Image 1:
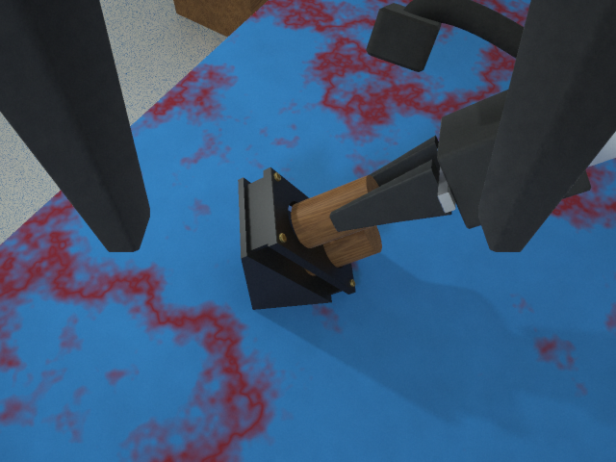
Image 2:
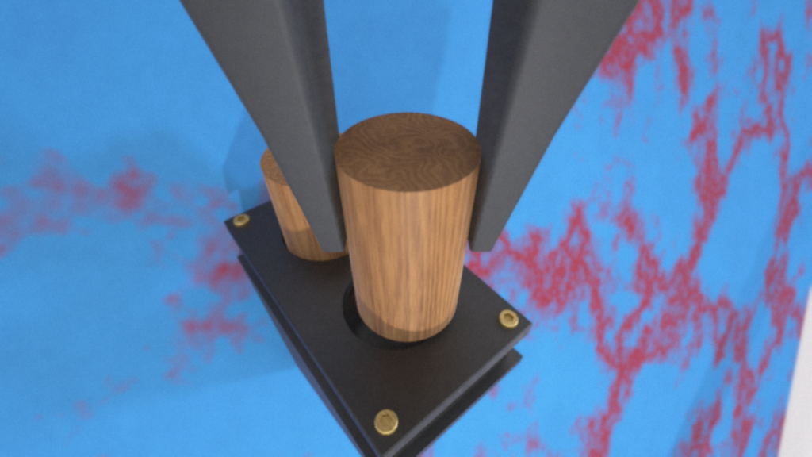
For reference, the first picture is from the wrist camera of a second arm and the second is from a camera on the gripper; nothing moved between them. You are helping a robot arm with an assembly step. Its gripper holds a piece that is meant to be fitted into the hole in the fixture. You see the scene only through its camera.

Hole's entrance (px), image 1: (302, 224)
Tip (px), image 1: (303, 225)
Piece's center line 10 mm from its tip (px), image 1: (316, 221)
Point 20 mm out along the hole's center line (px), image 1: (327, 213)
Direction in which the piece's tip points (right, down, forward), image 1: [-0.86, 0.32, 0.40]
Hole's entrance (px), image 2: (395, 300)
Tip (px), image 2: (406, 296)
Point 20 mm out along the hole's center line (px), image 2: (393, 260)
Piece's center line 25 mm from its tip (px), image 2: (407, 240)
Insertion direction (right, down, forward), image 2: [0.00, 0.69, 0.72]
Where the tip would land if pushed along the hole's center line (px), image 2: (406, 299)
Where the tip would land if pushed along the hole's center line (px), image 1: (300, 227)
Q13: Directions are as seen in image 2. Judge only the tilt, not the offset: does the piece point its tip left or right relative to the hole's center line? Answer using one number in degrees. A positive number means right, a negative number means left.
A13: 0
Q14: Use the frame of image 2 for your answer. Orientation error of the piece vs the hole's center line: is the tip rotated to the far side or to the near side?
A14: Near side
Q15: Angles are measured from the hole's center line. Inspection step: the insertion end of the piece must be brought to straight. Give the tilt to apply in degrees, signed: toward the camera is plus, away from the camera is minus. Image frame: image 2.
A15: -2°
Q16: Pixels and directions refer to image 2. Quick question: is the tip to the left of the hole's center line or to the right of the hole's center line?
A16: Right
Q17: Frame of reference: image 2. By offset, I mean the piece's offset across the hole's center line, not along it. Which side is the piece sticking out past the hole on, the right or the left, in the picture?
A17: right
